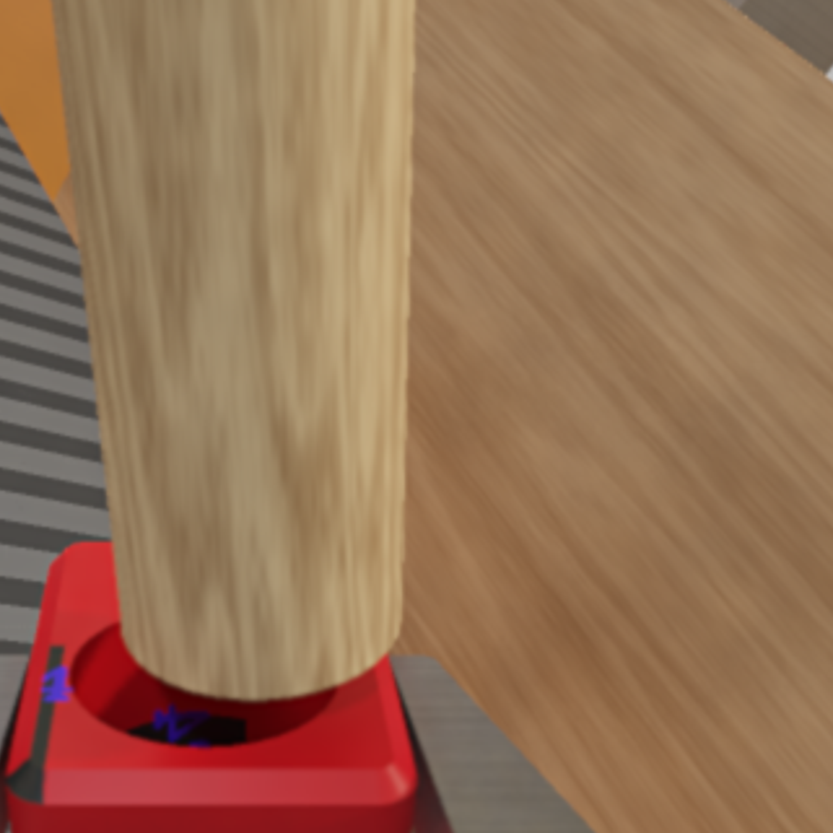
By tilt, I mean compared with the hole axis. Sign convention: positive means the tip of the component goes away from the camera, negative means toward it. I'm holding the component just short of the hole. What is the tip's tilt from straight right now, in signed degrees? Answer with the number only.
4

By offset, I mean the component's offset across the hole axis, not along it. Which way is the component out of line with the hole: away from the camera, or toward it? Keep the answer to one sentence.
It is out of line toward the camera.

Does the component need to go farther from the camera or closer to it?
Farther from the camera, by 3 mm.

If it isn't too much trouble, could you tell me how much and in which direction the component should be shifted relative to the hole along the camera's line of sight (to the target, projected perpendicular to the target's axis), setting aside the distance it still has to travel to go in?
3 mm away from the camera

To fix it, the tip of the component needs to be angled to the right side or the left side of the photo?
It needs to be angled to the left side.

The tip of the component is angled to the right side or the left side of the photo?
It is angled to the right side.

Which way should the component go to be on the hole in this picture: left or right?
left

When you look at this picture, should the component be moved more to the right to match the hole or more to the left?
left

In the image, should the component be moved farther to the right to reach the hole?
No
